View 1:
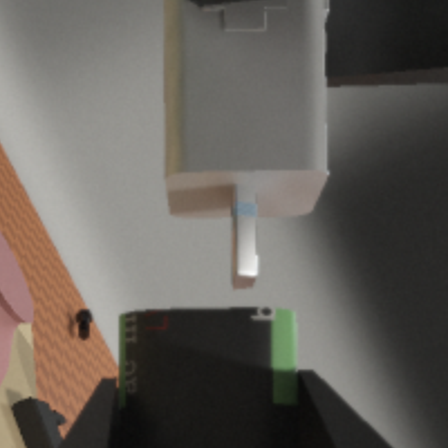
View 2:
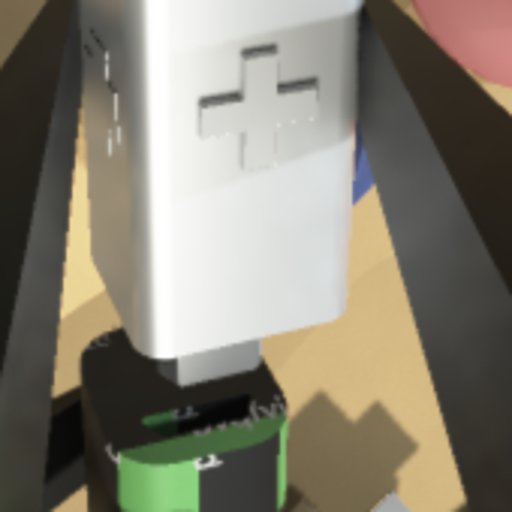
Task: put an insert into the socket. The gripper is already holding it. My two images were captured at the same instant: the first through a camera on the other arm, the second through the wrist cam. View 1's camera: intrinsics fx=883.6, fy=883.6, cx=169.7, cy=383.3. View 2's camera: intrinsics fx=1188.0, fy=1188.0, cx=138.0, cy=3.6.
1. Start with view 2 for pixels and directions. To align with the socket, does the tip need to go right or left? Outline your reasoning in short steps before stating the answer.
Tip at (214,369), socket at (201,416)
Gap along the axis ≈ 6.6 mm
Pushed straight in, it lands at (214,409)
Its miss has a component of 13.1 px right
Scale that way ≈ 7.6 px/mm
Offset = 13.1 / 7.6 = 1.7 mm
So: Left
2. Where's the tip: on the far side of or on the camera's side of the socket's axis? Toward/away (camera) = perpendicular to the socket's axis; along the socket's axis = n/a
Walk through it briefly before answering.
View 2: tip at (214,369), socket at (201,416)
View 1: tip at (244,282), socket at (250,319)
Let g be the gap along the axis, d the offset away from view 2's camera, and s the offset to the right in view 2
s ≈ 1.7 mm
In view 2 it looks 5.8 mm out along the axis: 0.74 g + 0.67 d = 5.8
In view 1 it looks -0.8 mm across the axis (right is positive): -0.96 d + 0.29 s = -0.8
Solving: g = 6.6 mm, d = 1.3 mm
So: Far side
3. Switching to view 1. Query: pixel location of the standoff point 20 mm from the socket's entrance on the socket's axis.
(248,198)
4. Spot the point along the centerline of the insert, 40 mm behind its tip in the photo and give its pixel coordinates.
(240,47)
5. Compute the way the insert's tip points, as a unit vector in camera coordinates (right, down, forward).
[0.01, 1.00, -0.07]
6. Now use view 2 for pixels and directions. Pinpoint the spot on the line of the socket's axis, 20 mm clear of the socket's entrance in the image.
(200,290)
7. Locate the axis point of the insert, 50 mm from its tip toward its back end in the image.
(213,17)
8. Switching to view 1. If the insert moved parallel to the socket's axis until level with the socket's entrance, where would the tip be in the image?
(245,321)
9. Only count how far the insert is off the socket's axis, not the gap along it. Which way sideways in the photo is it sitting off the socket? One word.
left
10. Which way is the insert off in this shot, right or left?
It's off to the left.
